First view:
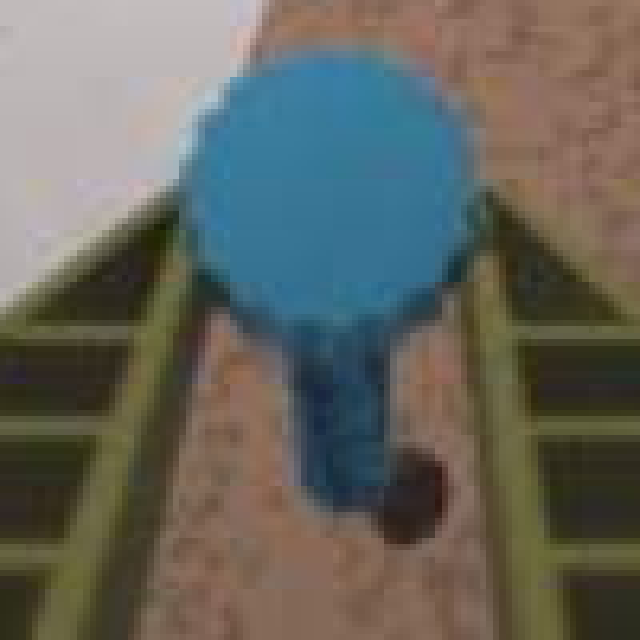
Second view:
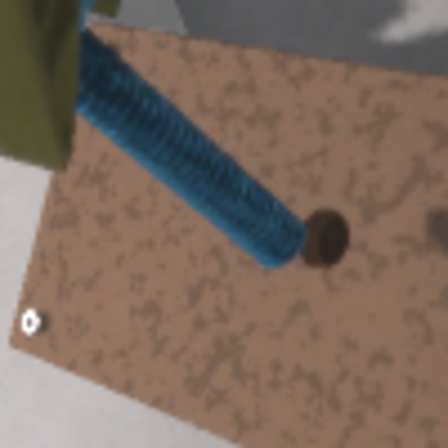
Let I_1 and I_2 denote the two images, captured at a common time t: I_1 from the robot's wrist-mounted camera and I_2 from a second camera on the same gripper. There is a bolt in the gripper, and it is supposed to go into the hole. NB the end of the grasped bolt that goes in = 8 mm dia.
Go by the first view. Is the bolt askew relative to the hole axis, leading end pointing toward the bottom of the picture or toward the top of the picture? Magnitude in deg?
1.8° down

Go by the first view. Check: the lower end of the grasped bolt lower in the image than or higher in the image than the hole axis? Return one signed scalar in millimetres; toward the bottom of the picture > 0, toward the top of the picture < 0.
0
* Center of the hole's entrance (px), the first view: x=405, y=495
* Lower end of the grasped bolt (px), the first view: x=343, y=468
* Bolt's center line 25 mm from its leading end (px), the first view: x=338, y=356
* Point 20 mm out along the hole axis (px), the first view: x=322, y=428
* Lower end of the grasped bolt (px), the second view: x=282, y=243
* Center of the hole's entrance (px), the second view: x=323, y=238
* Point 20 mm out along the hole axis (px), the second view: x=236, y=216
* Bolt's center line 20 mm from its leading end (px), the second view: x=191, y=164
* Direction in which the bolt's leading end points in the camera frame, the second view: [0.63, 0.41, 0.66]
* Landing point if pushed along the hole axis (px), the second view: x=324, y=253
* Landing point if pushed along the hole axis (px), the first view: x=384, y=500
